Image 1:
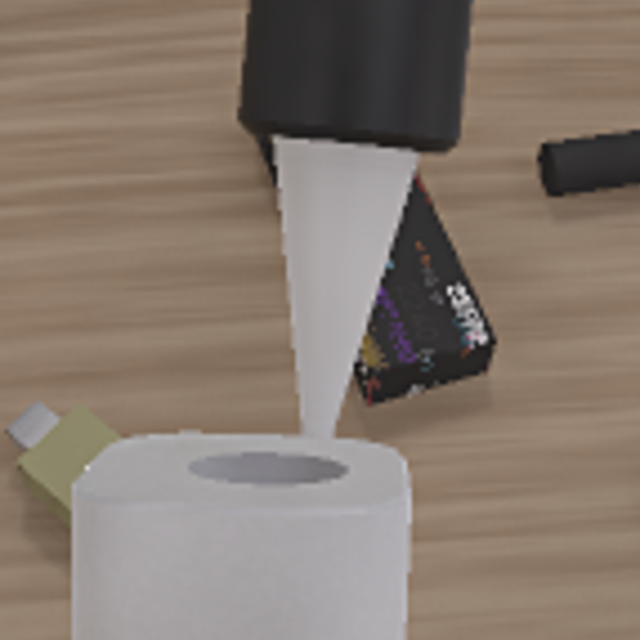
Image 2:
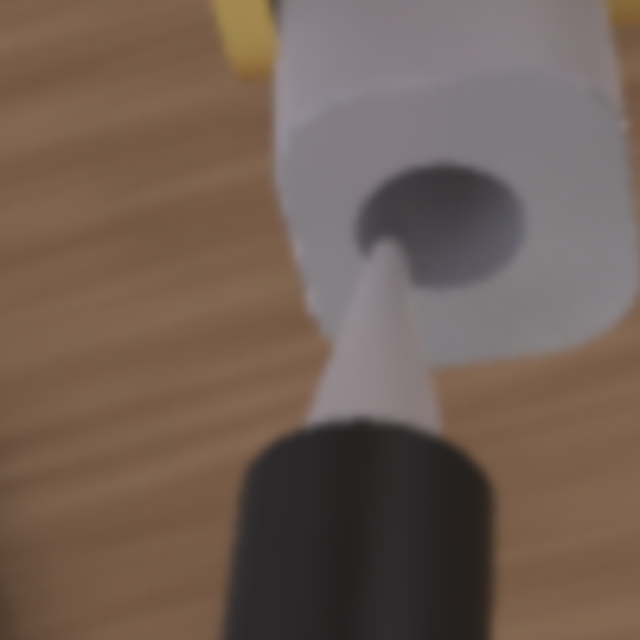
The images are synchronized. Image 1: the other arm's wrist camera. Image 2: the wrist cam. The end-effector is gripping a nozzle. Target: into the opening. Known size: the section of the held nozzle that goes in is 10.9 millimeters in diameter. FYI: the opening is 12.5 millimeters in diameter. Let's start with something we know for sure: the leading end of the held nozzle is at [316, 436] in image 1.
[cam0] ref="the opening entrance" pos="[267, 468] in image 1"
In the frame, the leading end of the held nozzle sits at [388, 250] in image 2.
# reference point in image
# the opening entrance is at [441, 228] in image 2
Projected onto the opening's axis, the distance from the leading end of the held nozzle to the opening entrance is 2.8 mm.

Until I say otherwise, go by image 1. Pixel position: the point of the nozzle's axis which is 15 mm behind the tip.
[337, 238]

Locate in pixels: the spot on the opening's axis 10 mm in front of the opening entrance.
[270, 338]

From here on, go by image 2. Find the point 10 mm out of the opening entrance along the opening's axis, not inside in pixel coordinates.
[447, 328]

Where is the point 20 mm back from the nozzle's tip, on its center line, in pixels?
[370, 467]

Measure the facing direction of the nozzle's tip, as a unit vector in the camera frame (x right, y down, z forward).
[0.07, -0.76, 0.64]

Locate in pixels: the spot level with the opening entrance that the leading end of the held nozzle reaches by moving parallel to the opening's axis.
[387, 223]

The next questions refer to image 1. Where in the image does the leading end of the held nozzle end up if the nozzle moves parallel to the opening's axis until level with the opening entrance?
[315, 472]

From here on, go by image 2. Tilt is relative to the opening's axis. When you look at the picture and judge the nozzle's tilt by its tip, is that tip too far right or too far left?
The tip is too far right.

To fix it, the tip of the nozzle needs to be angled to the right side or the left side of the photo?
It needs to be angled to the left side.

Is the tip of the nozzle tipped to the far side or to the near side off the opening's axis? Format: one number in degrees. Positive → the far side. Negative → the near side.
0

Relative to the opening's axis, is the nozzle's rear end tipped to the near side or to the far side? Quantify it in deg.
0 deg

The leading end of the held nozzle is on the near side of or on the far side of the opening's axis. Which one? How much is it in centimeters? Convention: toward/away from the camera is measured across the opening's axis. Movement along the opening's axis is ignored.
0.08 cm to the near side

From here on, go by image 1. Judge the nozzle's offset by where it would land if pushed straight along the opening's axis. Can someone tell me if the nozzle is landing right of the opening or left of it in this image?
It's landing right of it.

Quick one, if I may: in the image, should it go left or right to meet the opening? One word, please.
left
